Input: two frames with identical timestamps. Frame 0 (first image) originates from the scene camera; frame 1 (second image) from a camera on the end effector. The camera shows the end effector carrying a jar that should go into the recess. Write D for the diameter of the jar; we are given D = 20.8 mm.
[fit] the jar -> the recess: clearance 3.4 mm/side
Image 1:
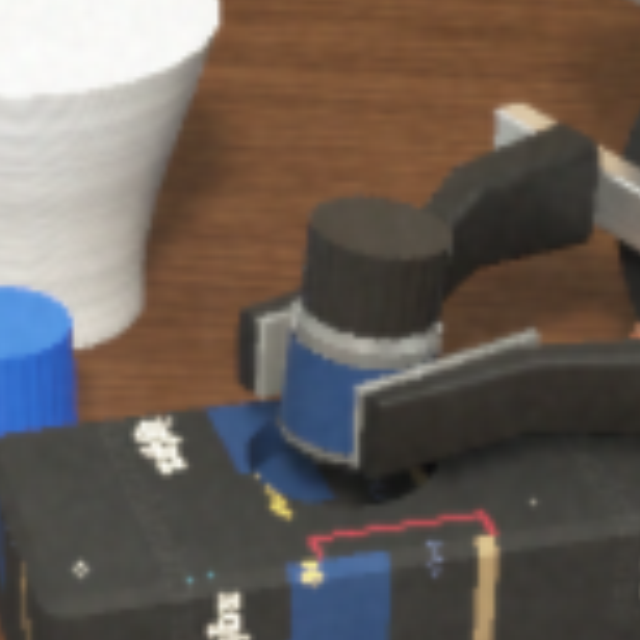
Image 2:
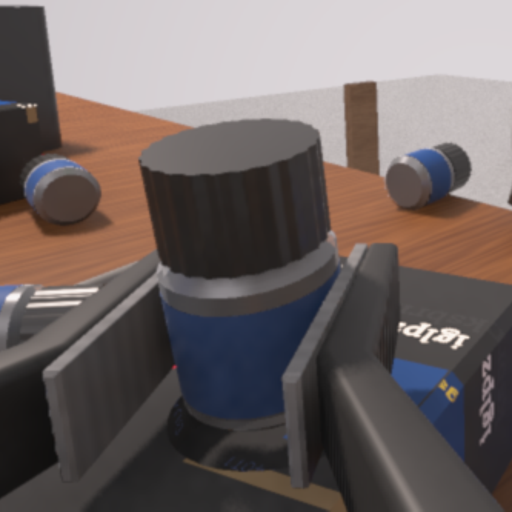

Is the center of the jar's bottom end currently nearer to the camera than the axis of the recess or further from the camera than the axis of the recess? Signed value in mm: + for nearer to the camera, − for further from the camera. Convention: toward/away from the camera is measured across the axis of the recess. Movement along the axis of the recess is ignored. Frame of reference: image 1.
0.5
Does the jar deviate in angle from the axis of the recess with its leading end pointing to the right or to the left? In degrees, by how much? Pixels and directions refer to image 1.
left, 6.4°
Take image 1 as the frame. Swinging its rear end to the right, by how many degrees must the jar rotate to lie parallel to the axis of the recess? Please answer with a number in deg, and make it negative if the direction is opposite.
-6.4
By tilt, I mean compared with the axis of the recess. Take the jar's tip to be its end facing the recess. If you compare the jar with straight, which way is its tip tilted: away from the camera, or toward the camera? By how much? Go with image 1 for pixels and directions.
Toward the camera, 2.9 degrees
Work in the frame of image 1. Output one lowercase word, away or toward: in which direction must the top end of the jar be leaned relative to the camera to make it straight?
toward
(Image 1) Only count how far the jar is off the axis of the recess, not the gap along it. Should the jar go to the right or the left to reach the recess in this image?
The left
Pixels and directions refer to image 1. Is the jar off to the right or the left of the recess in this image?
The right
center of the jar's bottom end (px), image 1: (349, 441)
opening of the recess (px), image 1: (342, 454)
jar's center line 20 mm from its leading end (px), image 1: (368, 315)
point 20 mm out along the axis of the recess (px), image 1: (345, 331)
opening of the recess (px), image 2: (280, 401)
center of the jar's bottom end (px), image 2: (271, 385)
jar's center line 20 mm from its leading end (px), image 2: (249, 247)
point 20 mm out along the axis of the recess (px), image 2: (271, 258)
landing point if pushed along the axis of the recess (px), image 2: (272, 403)
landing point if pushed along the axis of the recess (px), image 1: (348, 456)
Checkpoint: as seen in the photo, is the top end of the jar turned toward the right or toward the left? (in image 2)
left
